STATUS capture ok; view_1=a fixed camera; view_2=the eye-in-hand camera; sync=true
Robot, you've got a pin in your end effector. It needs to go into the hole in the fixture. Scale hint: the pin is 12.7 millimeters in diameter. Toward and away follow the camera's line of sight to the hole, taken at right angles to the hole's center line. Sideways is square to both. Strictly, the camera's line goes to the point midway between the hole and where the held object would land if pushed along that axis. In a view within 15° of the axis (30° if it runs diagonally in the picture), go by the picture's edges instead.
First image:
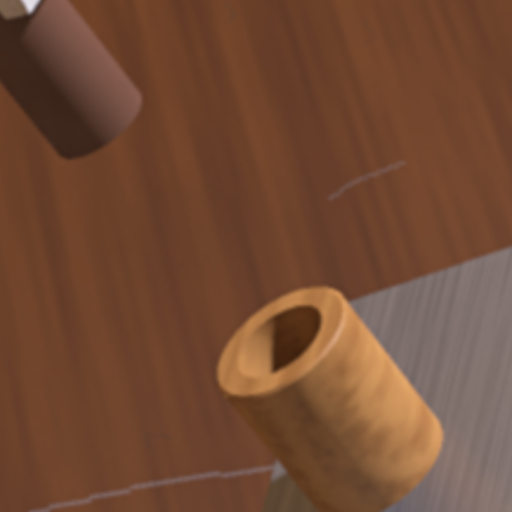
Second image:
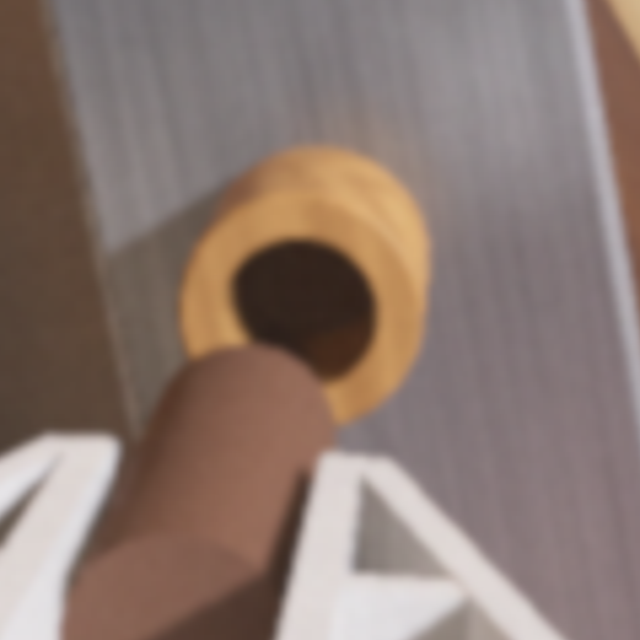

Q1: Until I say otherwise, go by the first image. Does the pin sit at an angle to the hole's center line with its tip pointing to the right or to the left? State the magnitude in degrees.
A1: 0 degrees
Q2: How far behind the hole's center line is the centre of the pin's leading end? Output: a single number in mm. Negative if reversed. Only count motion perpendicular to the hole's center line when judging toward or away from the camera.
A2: 1.0
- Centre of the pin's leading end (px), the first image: (98, 123)
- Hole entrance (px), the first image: (280, 340)
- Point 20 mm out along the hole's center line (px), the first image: (195, 234)
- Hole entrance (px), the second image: (300, 314)
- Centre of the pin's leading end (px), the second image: (244, 434)
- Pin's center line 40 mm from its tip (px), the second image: (187, 611)
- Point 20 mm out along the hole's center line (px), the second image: (284, 369)
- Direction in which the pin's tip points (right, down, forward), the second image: [0.01, -0.23, 0.97]
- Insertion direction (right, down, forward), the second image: [0.01, -0.23, 0.97]
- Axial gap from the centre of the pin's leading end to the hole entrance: 40.2 mm
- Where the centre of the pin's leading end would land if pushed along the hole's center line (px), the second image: (283, 313)
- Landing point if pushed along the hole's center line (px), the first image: (271, 342)
